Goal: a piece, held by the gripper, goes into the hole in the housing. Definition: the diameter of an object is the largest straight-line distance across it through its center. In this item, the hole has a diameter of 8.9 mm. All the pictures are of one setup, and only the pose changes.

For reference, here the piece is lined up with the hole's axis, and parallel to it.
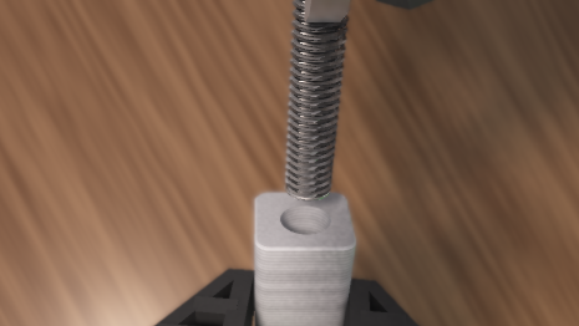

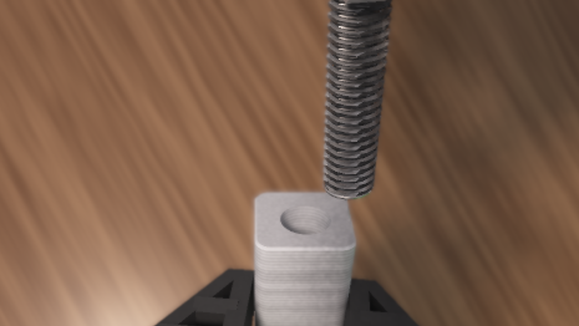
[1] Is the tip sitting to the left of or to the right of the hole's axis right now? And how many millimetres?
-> 6.3 mm right
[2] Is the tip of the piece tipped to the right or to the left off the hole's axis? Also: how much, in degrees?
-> 3.0° right
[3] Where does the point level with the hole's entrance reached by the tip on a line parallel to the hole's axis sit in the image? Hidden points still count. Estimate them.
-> [340, 244]

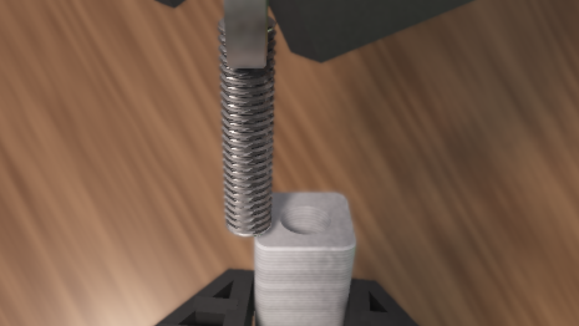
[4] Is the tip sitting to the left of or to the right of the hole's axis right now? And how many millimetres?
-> 9.8 mm left
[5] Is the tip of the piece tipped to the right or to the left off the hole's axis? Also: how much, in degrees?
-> 0.0°
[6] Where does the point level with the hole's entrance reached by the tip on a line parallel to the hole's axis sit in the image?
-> [248, 232]

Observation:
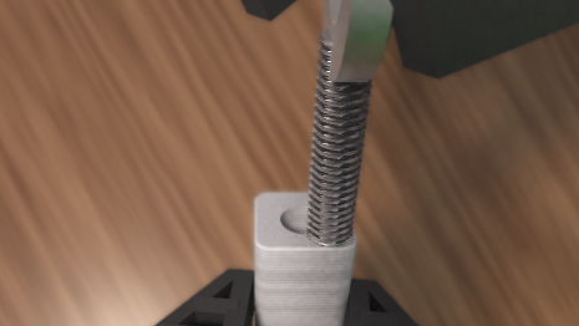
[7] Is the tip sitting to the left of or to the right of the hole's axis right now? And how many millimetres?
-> 4.1 mm right
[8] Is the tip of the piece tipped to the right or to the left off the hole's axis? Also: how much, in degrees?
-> 0.3° right
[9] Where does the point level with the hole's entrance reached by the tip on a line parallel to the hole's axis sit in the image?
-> [328, 235]
